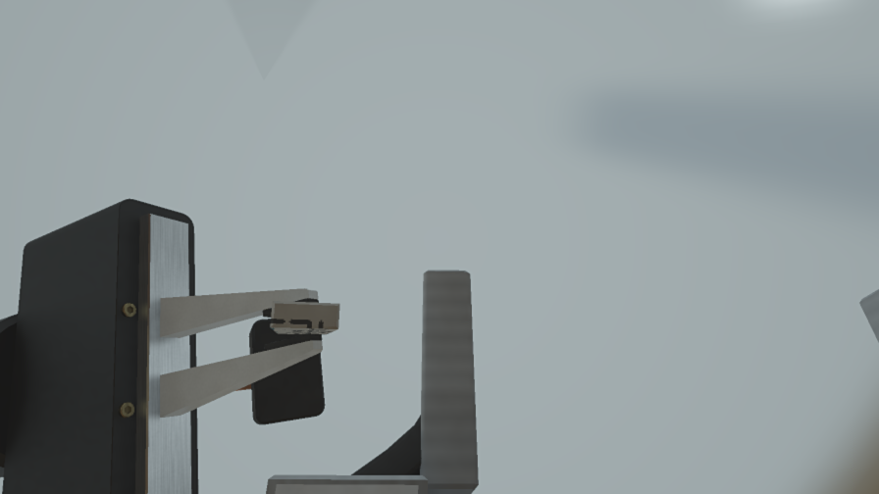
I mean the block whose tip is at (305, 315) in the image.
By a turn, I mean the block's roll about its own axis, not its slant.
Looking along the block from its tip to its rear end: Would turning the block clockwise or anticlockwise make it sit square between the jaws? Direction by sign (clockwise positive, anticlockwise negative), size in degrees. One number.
-8.2

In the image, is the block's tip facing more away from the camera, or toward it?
toward
